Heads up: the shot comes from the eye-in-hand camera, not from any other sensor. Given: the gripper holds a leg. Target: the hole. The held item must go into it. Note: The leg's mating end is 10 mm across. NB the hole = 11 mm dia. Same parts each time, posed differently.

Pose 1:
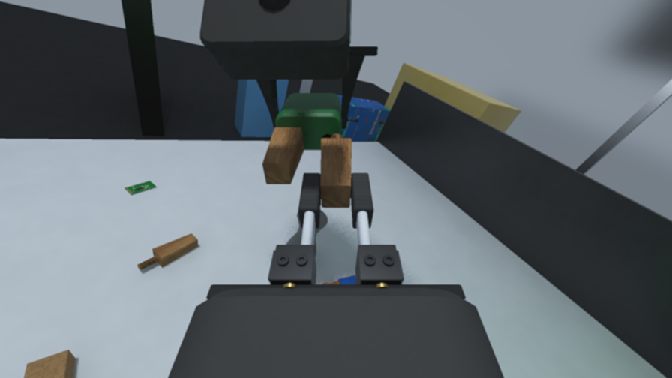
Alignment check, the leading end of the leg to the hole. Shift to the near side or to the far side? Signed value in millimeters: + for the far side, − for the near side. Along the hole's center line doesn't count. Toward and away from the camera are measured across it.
2.6

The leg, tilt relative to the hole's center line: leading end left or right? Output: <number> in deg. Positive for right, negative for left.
0

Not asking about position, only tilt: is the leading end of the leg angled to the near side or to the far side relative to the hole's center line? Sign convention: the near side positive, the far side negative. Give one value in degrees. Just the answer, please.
2
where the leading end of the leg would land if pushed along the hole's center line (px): (336, 137)
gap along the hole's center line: 2.1 mm

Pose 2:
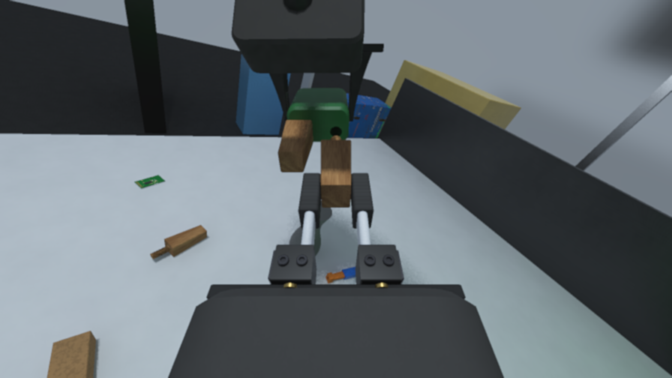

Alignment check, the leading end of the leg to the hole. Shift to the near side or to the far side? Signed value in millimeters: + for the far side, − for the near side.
0.0

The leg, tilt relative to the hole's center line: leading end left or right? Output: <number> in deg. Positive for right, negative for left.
0

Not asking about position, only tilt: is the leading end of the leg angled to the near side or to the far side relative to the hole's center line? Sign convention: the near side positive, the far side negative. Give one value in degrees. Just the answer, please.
0
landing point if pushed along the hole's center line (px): (335, 132)
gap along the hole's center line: 18.1 mm

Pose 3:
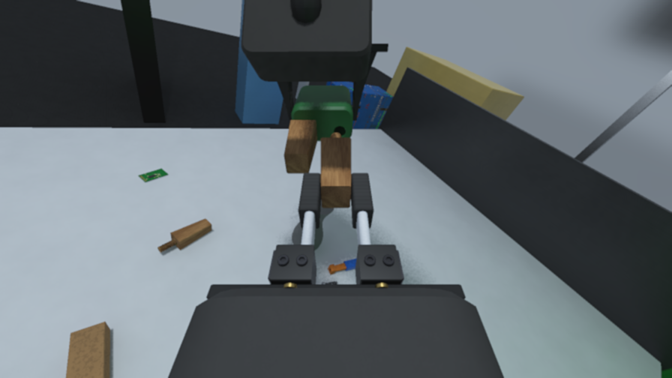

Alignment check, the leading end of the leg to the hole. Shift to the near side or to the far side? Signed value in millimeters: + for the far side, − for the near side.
4.7

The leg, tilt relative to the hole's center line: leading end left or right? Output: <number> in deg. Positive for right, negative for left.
0

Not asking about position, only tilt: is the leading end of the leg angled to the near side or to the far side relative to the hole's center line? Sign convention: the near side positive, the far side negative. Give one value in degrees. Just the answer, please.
0
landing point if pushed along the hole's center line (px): (335, 127)
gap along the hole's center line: 20.9 mm

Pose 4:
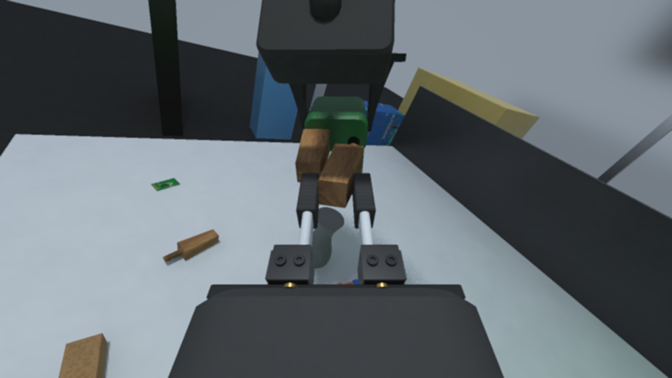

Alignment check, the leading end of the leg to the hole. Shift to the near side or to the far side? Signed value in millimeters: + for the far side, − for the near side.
-1.5

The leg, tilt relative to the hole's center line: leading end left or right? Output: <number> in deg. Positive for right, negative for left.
10

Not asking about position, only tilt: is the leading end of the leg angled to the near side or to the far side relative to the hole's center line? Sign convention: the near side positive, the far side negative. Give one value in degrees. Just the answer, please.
-5
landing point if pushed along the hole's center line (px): (353, 143)
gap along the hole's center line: 10.1 mm

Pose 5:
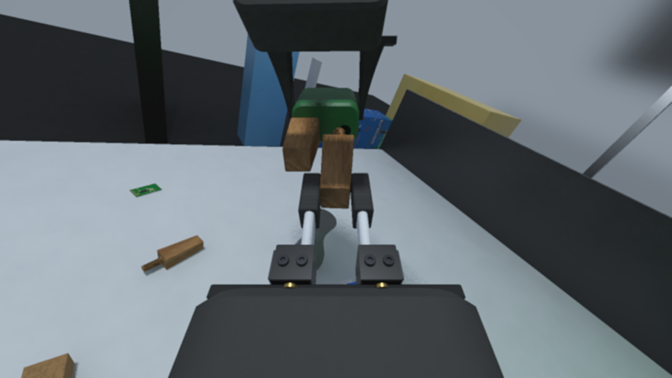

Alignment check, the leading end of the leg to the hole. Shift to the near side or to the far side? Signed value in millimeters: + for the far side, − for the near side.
0.4

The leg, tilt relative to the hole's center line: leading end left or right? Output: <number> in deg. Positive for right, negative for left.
3

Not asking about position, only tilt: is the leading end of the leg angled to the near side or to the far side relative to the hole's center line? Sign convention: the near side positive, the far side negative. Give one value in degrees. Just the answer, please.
10
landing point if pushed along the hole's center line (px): (339, 131)
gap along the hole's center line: 3.4 mm

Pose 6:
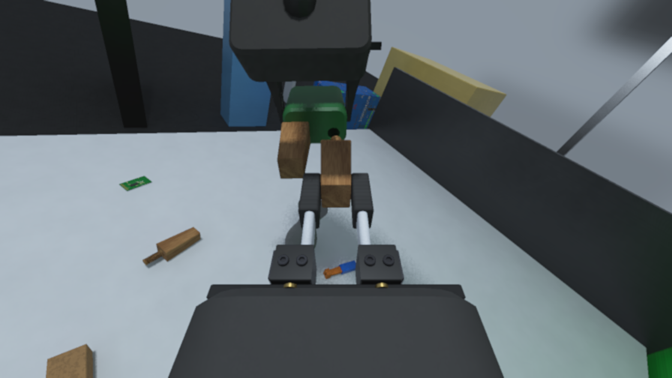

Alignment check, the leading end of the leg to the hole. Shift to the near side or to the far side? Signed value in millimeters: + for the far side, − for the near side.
-0.8

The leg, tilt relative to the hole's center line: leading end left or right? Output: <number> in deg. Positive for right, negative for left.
3

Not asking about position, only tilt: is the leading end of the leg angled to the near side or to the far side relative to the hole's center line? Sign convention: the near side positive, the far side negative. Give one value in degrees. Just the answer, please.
-3
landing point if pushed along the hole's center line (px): (335, 134)
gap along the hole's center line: 12.7 mm

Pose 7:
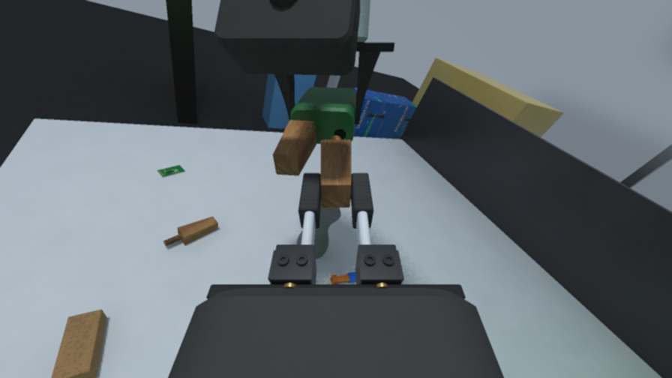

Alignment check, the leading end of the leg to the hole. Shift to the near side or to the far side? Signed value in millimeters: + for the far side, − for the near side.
-2.3

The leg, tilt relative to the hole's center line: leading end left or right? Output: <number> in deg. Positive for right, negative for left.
-6

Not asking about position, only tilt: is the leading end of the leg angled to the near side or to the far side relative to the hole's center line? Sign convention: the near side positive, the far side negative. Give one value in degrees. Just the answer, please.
-2
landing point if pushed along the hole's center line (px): (337, 136)
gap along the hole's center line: 8.4 mm
